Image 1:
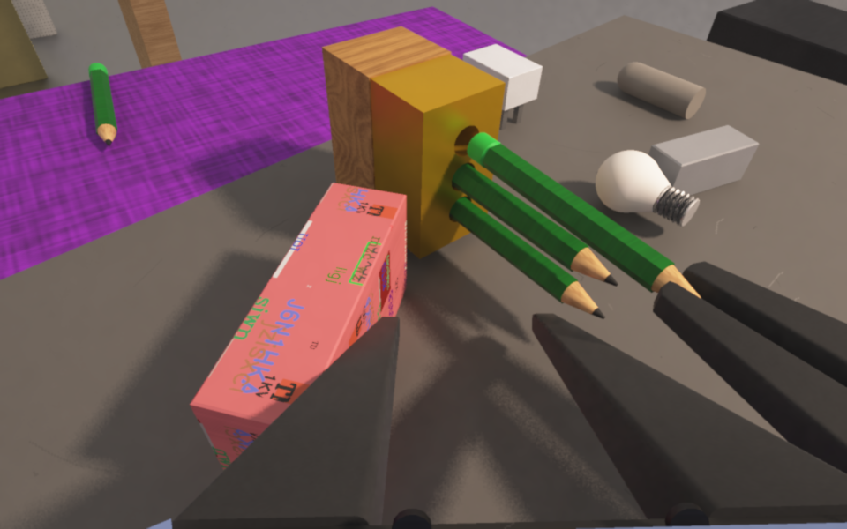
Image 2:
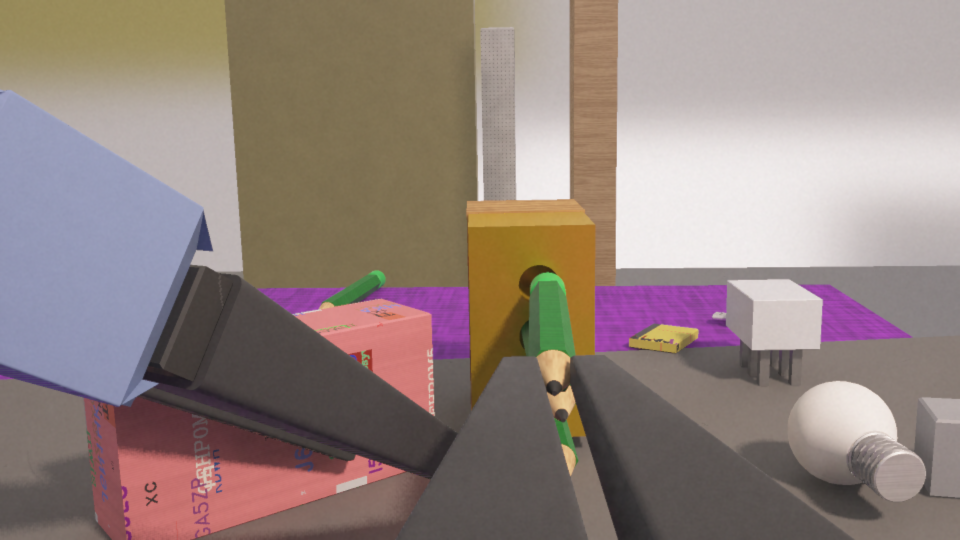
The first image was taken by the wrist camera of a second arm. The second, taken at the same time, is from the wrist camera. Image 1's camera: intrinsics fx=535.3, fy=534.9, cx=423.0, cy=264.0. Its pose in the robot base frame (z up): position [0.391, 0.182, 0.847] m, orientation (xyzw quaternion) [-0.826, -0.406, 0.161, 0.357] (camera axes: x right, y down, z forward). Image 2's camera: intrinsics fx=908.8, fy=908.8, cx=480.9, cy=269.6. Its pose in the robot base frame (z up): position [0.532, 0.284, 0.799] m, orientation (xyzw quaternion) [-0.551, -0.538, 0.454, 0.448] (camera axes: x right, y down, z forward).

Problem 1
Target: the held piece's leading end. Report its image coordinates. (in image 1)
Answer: [476, 144]
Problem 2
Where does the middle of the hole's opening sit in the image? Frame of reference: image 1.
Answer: [466, 141]
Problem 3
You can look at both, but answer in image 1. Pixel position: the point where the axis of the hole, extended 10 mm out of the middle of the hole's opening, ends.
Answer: [485, 153]
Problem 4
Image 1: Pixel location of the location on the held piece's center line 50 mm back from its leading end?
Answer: [576, 216]
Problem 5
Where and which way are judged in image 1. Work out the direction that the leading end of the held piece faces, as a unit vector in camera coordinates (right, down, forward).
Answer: [-0.56, -0.58, 0.59]
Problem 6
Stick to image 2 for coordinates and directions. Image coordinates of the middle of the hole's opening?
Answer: [539, 285]
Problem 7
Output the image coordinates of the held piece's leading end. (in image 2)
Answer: [547, 289]
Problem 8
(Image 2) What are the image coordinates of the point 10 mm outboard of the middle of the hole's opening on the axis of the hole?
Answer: [541, 292]
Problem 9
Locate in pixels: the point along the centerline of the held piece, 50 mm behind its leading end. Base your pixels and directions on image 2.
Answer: [550, 331]
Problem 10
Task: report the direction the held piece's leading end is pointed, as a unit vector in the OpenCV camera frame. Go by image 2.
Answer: [0.06, -0.18, 0.98]
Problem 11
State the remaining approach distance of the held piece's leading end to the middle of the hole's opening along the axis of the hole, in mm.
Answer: 3 mm
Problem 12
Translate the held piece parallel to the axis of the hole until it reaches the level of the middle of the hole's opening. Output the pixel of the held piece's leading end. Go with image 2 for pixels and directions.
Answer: [546, 287]
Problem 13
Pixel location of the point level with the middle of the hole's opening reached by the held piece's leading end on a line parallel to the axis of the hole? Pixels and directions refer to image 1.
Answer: [471, 140]
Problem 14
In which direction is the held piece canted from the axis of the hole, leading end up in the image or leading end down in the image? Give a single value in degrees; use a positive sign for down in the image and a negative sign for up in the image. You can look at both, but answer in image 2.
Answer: 0
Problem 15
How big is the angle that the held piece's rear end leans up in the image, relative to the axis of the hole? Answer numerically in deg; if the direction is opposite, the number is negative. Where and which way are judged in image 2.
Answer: 0
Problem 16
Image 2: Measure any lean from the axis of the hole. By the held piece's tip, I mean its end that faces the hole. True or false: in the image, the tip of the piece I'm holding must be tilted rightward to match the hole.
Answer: False
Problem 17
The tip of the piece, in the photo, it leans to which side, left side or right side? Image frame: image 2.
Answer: right
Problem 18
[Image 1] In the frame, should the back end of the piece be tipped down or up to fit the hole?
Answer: up
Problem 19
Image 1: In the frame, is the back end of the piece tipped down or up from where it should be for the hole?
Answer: down
